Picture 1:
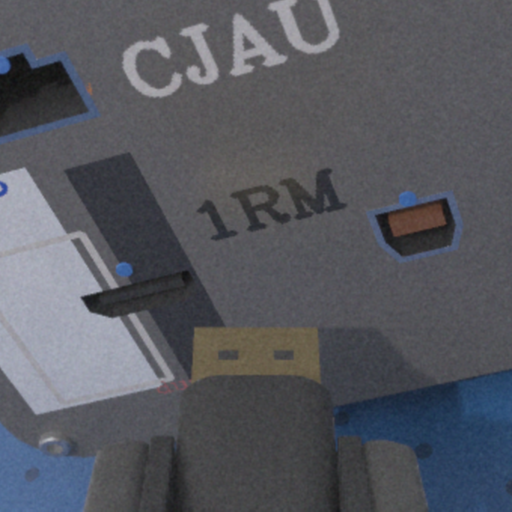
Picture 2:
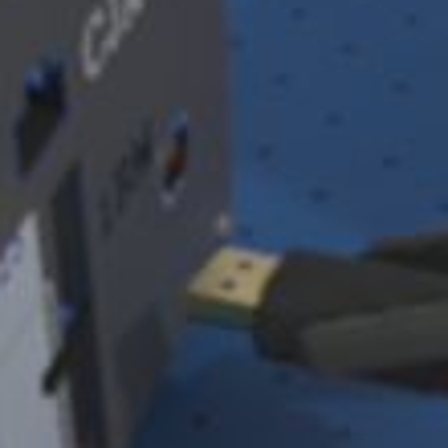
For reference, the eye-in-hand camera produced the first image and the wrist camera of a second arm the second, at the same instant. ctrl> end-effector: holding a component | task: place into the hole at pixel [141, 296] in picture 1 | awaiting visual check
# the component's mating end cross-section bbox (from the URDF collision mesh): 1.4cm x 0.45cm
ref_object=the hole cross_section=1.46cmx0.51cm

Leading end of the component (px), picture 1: (255, 338)
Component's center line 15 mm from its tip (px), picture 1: (255, 450)
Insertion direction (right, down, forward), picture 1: [0.00, -0.62, 0.79]
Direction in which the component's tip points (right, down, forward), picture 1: [0.00, -0.62, 0.79]
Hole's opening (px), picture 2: (67, 350)
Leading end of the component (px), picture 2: (201, 285)
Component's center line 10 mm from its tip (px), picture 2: (282, 302)
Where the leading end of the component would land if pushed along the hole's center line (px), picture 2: (116, 268)
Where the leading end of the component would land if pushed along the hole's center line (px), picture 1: (255, 270)

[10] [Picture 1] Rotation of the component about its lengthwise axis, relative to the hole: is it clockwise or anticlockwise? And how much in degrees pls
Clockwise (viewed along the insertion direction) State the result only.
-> Clockwise, 19 deg

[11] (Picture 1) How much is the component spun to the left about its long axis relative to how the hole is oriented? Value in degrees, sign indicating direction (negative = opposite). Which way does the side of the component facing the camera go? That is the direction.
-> -19

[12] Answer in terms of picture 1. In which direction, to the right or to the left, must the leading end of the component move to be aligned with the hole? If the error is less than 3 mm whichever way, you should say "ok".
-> Left

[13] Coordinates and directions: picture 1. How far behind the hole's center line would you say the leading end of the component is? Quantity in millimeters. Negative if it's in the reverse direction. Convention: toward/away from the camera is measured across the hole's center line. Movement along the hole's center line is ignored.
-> -6

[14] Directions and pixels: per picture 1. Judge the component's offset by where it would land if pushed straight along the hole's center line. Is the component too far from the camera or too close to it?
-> Too close to the camera, by 6 mm.
